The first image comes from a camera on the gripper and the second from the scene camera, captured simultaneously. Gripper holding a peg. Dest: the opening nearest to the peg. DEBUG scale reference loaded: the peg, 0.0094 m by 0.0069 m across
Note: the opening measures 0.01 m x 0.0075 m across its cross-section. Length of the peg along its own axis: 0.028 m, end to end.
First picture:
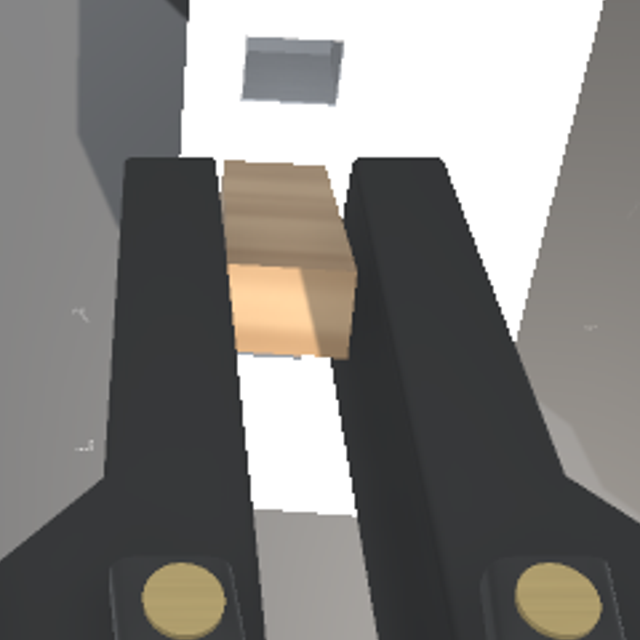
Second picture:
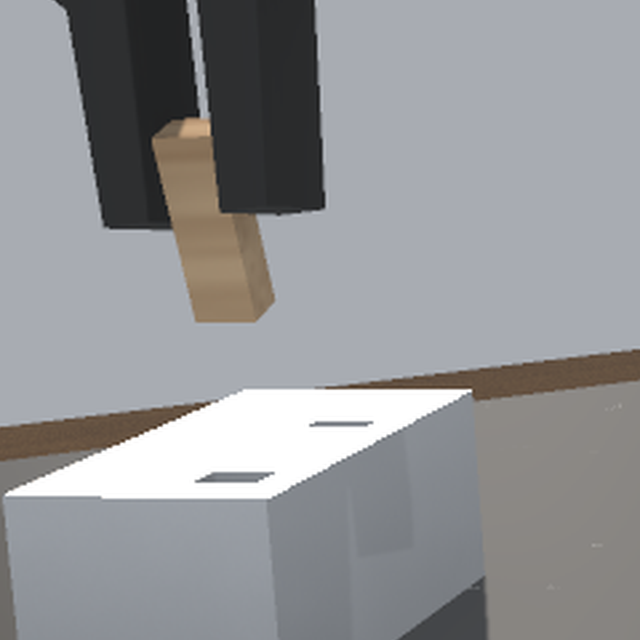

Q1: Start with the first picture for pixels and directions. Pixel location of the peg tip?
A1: (271,198)
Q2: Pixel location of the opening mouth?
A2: (292,71)
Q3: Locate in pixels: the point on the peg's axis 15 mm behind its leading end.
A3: (279,253)
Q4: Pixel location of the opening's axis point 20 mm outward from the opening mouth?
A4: (297,173)
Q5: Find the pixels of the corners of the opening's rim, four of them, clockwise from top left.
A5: (247,37), (343,42), (335,104), (241,99)
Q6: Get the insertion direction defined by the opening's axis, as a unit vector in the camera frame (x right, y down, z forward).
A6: [0.10, -0.60, 0.80]
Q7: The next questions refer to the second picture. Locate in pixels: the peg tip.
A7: (235,311)
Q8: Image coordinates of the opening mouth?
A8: (233,477)
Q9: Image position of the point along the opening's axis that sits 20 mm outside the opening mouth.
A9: (221,339)
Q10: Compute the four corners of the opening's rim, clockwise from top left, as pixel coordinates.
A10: (190,482), (213,471), (276,472), (253,483)
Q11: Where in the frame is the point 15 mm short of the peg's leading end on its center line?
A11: (213,214)
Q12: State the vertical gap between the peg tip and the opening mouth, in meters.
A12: 0.024
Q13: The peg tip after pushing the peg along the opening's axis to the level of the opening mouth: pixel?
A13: (250,477)
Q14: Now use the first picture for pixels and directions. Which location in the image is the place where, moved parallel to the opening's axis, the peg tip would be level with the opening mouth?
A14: (268,73)
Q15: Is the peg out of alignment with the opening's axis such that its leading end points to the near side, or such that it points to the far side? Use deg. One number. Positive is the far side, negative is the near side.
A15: 16.1
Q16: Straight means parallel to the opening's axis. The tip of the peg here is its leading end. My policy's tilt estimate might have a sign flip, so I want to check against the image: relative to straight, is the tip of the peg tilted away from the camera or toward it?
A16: The tip is tilted away from the camera.
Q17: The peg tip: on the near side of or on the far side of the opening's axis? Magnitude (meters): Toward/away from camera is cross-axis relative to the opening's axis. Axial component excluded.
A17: 0.000 m
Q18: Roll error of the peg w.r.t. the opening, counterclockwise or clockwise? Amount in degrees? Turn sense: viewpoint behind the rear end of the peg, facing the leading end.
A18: 0.0°
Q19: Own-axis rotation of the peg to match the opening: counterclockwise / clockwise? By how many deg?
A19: 0.0°
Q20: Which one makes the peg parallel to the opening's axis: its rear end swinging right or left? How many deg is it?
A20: 2.4° left
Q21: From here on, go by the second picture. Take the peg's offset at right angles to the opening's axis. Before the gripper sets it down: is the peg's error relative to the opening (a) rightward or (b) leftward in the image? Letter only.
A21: a
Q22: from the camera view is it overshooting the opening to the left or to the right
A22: to the right
